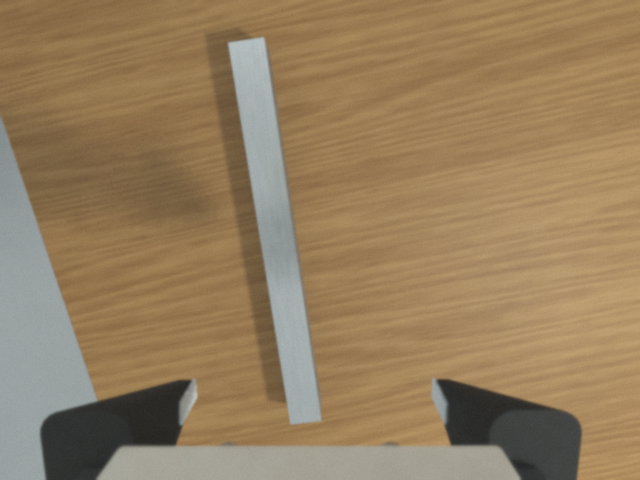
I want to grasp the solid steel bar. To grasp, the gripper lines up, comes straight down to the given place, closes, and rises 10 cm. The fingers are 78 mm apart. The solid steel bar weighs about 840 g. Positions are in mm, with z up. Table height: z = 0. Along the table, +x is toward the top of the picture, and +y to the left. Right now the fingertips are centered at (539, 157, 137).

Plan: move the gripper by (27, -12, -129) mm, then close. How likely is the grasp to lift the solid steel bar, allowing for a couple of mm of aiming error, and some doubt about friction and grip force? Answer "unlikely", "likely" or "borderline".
unlikely

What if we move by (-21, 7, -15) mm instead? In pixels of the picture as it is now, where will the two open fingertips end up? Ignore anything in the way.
(193, 420) and (401, 419)

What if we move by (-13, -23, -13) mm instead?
(271, 401) and (483, 400)

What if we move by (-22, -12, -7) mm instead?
(240, 434) and (458, 434)
